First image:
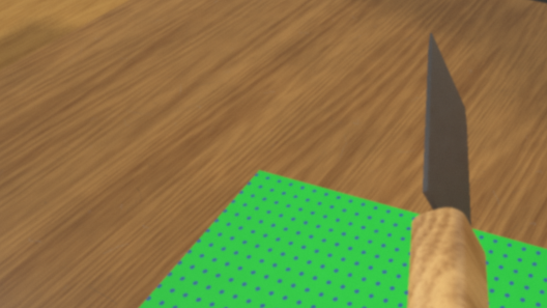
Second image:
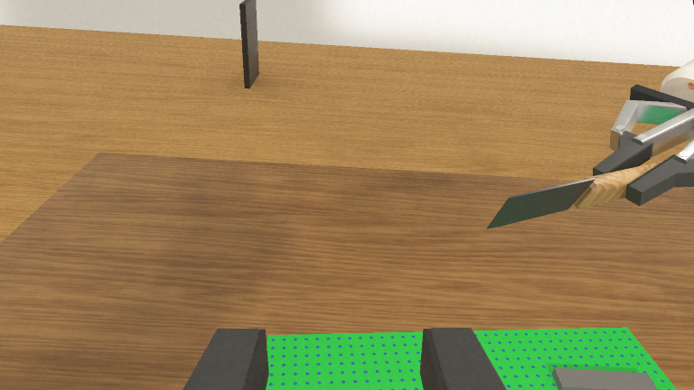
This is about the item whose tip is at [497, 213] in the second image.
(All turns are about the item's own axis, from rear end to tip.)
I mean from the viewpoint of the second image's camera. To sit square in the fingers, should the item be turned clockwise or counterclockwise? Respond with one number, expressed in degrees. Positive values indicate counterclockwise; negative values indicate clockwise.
21
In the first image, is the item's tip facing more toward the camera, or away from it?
Away
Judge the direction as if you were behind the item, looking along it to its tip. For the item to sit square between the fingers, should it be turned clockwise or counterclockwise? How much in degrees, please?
21° clockwise
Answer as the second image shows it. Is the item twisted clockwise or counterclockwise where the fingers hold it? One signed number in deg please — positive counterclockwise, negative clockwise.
-21
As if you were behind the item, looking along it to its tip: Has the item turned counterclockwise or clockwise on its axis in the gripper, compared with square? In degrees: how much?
21° counterclockwise
